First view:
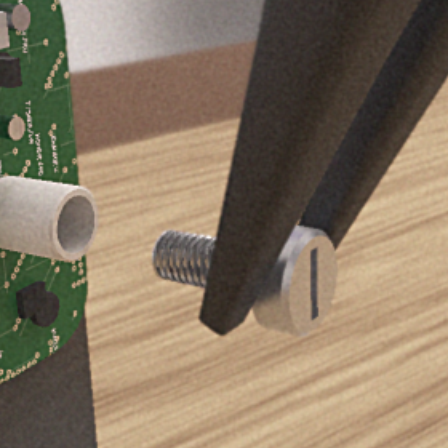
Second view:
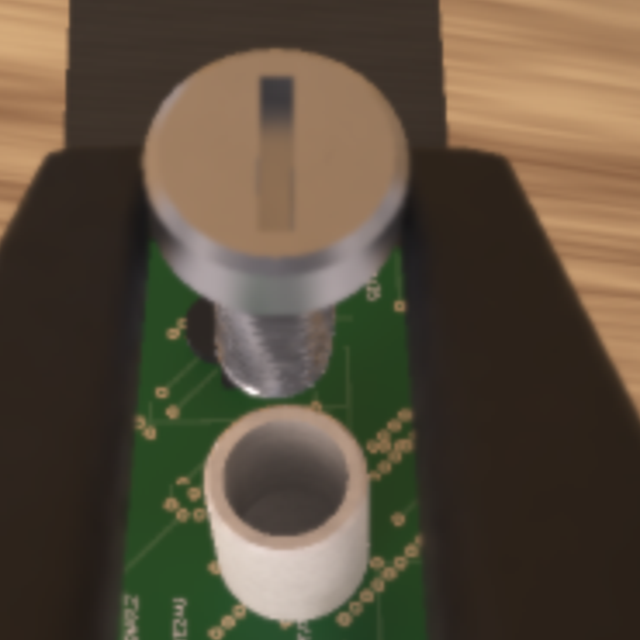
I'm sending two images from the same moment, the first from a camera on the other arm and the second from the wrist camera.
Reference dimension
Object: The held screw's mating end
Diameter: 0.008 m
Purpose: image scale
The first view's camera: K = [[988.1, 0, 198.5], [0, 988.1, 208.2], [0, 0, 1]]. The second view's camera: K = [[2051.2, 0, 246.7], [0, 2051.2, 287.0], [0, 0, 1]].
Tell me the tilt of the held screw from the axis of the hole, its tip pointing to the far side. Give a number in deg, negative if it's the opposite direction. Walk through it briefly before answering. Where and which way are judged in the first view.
Tip at (166, 254)
20 mm back along its center line: (278, 276)
If it were straight, that would be at (281, 275)
The difference has a component of 3.2 px to the near side
At about 3.14 px/mm, that's 3.2 / 3.14 = 1.0 mm
Its back end leans asin(1.0 / 20) = 3° that way, so its tip points to the far side
Answer: 3

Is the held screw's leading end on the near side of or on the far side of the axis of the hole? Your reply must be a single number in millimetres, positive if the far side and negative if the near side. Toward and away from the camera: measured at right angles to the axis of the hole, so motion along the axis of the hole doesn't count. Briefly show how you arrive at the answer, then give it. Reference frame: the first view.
The first view: tip at (166, 254), hole at (76, 224)
The second view: tip at (274, 348), hole at (285, 477)
Let g be the gap along the axis, d the offset away from the first view's camera, and s the offset downward in the first view
s ≈ 2.0 mm
In the first view it looks 14.3 mm out along the axis: 0.78 g + 0.62 d - 0.01 s = 14.3
In the second view it looks 0.2 mm across the axis (right is positive): -0.87 d + 0.49 s = 0.2
Solving: g = 17.6 mm, d = 0.9 mm
Answer: 0.9

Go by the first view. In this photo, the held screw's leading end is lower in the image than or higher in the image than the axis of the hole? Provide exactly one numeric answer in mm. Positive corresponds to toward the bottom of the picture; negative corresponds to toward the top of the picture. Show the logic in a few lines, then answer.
Tip at (166, 254), hole at (76, 224)
Gap along the axis ≈ 17.5 mm
Pushed straight in, it lands at (77, 237)
Its miss has a component of 12.6 px toward the bottom of the picture
Scale that way ≈ 6.18 px/mm
Offset = 12.6 / 6.18 = 2.0 mm
Answer: 2.0

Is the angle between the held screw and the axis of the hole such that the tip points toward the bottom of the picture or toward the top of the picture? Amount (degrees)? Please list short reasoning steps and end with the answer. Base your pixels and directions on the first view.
Tip at (166, 254)
20 mm back along its center line: (278, 276)
If it were straight, that would be at (281, 275)
The difference has a component of 1.6 px toward the bottom of the picture
At about 7.05 px/mm, that's 1.6 / 7.05 = 0.2 mm
Its back end leans asin(0.2 / 20) = 1° that way, so its tip points toward the top of the picture
Answer: 1° up
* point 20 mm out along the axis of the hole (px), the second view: (272, 361)
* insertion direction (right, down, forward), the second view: [0.06, 0.47, 0.88]
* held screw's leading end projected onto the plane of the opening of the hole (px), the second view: (285, 450)

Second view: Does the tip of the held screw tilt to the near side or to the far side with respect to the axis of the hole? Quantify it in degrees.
1° to the far side

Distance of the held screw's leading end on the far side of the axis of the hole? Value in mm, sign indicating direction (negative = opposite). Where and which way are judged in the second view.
2.2

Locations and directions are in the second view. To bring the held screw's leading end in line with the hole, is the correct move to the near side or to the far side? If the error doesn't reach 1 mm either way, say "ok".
near side
